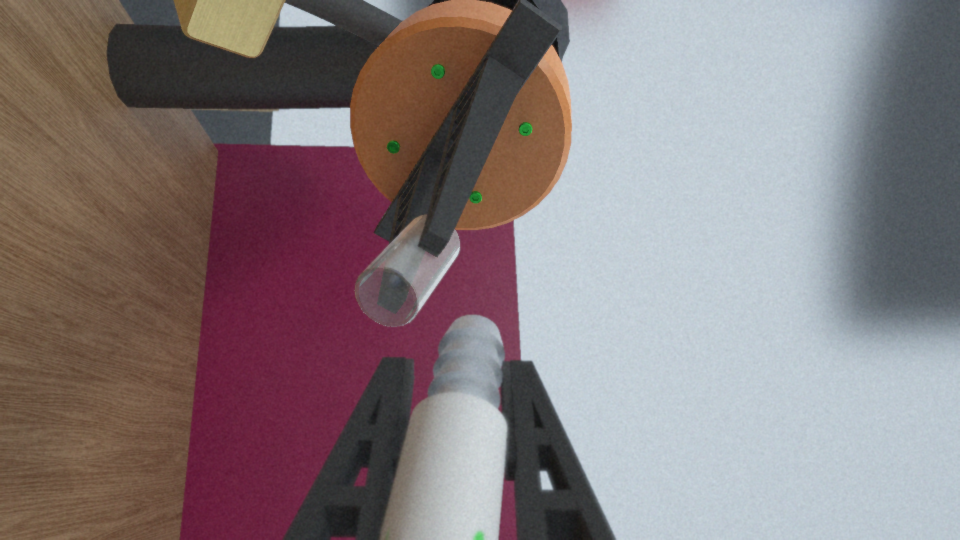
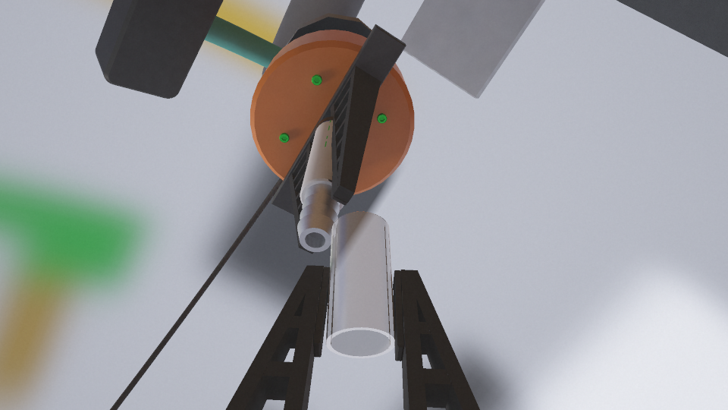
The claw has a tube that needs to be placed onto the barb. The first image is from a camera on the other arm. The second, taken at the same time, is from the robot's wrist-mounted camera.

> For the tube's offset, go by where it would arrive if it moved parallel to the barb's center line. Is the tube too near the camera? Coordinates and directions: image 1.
No
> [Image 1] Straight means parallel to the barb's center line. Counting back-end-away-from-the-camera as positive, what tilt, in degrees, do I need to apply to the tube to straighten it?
-6 degrees
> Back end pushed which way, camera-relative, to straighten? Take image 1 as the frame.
Toward the camera.
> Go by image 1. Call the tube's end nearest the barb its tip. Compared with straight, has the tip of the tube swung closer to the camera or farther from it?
closer
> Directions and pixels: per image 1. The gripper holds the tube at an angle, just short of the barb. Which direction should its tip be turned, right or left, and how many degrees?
Right, 11 degrees
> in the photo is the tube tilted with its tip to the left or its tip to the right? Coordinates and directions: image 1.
left
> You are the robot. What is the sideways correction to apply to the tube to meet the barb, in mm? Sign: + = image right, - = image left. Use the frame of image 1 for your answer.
+20.5 mm
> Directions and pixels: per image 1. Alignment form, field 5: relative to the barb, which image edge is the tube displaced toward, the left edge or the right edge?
Left edge
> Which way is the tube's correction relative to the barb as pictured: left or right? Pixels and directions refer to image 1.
Right
